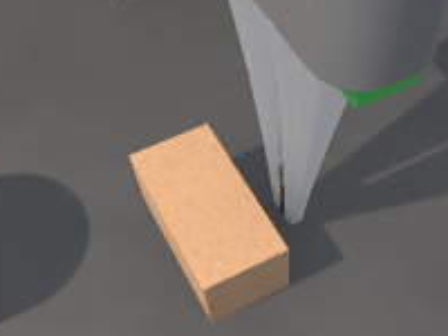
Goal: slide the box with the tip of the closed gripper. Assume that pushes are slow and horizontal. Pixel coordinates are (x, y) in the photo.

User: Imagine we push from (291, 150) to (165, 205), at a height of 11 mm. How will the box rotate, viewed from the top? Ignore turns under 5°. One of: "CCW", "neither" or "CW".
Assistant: CCW
